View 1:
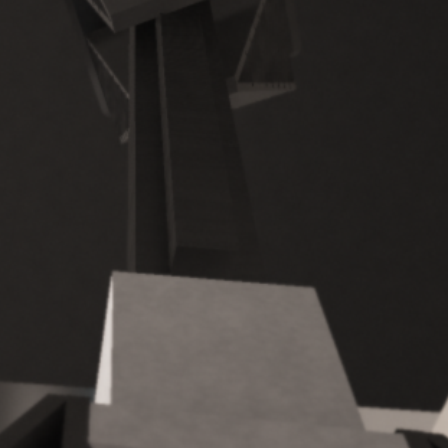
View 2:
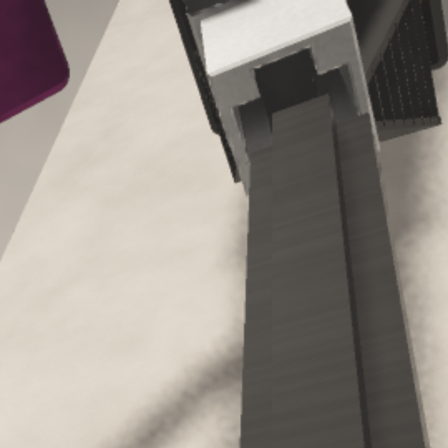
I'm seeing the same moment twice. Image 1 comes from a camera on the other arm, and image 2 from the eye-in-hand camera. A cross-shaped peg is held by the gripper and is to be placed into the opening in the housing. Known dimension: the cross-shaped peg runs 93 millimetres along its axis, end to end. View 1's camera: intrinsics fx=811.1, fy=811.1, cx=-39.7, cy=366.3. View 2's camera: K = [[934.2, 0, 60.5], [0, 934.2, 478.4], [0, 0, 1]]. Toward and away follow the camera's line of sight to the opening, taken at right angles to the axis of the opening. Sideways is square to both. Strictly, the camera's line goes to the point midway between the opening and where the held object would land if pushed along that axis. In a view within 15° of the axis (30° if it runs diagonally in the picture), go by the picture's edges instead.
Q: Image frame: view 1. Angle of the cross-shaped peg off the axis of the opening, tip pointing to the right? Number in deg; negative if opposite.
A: -1
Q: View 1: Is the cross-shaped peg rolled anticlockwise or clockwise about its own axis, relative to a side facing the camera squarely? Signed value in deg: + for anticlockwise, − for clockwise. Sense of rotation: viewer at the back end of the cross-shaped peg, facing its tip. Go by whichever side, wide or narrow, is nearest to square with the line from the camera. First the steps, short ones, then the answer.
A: Across its tip, its midline runs from (131, 294) to (259, 307)
Square to the camera, that would run from (131, 307) to (261, 293)
So it's rolled about 15° anticlockwise
Answer: 15
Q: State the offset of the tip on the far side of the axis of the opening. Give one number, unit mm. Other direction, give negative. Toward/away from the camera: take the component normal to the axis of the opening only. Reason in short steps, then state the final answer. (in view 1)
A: View 1: tip at (194, 300), opening at (194, 356)
View 2: tip at (315, 157), opening at (296, 114)
Let g be the gap along the axis, d the offset away from view 1's camera, and s the offset to the right in view 1
s ≈ 0.7 mm
In view 1 it looks 5.9 mm out along the axis: 0.59 g - 0.81 d + 0.01 s = 5.9
In view 2 it looks 0.6 mm across the axis (right is positive): 0.96 d - 0.29 s = 0.6
Solving: g = 11.1 mm, d = 0.8 mm
Answer: 0.8
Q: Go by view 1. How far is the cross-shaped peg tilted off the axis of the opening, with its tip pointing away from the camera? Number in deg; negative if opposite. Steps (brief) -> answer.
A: Tip at (194, 300)
50 mm back along its center line: (176, 101)
If it were straight, that would be at (172, 132)
The difference has a component of 29.9 px nearer to the camera
At about 6.29 px/mm, that's 29.9 / 6.29 = 4.8 mm
Its back end leans asin(4.8 / 50) = 6° that way, so its tip points further from the camera
Answer: 6
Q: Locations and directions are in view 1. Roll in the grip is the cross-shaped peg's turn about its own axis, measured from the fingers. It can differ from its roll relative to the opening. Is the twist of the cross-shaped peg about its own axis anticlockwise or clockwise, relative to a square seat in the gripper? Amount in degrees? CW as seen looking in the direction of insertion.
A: anticlockwise, 24°
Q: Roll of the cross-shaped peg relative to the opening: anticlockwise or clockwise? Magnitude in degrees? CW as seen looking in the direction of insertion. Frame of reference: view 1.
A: anticlockwise, 1°
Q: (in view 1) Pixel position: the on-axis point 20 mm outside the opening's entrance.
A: (182, 255)
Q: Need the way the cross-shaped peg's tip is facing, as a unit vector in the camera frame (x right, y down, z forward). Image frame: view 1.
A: [-0.15, 0.67, -0.73]
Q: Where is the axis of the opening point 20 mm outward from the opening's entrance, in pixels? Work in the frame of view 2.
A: (317, 185)
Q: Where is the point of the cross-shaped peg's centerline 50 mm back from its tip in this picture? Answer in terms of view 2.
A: (334, 444)
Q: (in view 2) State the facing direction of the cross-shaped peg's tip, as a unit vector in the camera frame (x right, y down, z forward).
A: [0.16, -0.70, 0.70]
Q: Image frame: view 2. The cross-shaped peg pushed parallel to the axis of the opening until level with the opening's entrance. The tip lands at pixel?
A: (303, 119)
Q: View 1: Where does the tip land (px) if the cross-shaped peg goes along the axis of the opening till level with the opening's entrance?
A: (202, 362)
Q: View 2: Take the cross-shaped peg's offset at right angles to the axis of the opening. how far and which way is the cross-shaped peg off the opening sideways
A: 0.6 mm right
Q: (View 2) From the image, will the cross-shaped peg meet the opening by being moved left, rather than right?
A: Yes
